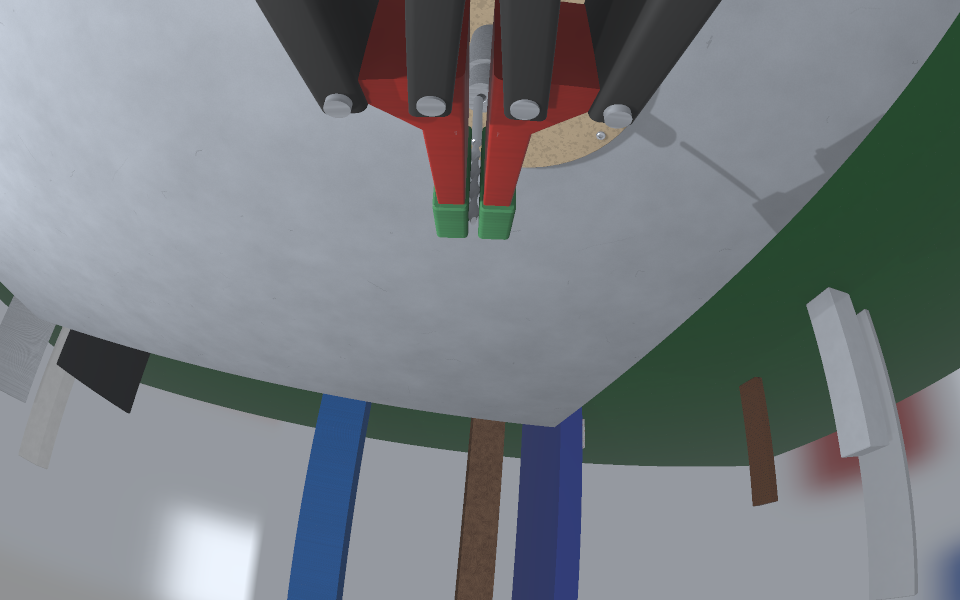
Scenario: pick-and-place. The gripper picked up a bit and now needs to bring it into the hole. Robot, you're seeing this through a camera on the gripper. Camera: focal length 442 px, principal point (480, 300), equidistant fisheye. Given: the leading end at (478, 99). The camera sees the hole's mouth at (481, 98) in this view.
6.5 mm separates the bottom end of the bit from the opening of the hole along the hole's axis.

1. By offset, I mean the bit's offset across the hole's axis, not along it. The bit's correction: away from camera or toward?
Away from the camera.
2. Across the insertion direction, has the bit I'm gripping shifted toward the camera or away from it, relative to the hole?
It has shifted toward the camera.
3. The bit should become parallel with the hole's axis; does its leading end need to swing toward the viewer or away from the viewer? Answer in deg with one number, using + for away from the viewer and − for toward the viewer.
-1.9
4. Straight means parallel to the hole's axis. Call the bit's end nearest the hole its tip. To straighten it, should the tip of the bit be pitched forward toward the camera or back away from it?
The tip should be pitched forward toward the camera.
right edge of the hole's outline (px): (486, 98)
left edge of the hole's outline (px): (476, 97)
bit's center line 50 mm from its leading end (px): (474, 194)
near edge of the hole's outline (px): (482, 93)
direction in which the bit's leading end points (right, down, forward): [0.02, -0.83, 0.55]
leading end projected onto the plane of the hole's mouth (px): (479, 90)
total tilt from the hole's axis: 3.8°
